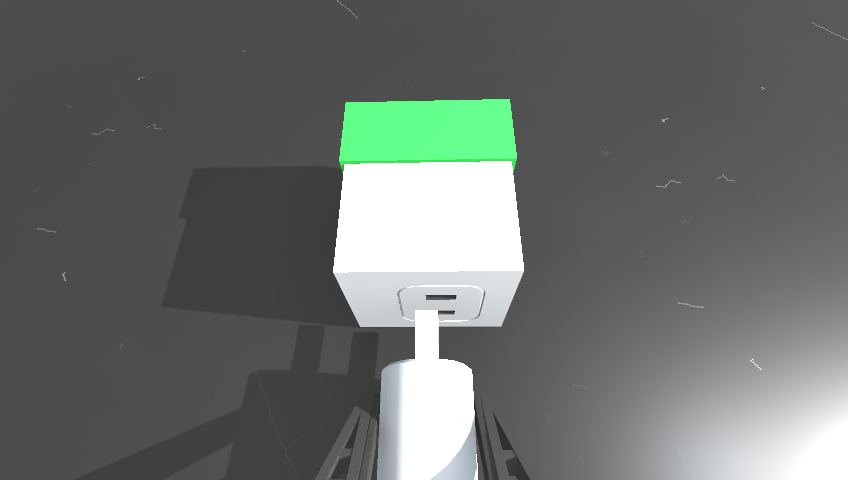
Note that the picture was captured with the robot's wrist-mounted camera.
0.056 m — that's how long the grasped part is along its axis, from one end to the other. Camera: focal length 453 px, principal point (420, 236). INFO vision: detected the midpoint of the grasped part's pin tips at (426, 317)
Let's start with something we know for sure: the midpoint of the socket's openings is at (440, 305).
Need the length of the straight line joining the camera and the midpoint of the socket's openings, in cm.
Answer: 13.3 cm
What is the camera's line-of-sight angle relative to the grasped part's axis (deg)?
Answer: 70 degrees
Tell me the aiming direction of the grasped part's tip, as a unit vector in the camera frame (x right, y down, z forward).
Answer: [0.00, -0.86, 0.51]
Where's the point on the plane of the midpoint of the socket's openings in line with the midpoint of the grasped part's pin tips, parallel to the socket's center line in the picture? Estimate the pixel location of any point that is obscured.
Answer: (426, 306)
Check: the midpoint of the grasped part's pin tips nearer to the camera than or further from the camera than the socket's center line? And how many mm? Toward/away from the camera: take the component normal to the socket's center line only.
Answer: Further, 1.1 mm
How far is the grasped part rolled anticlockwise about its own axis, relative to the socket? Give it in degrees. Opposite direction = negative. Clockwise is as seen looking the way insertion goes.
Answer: -2
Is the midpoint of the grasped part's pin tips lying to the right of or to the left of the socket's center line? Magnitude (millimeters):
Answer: Left, 4.2 mm
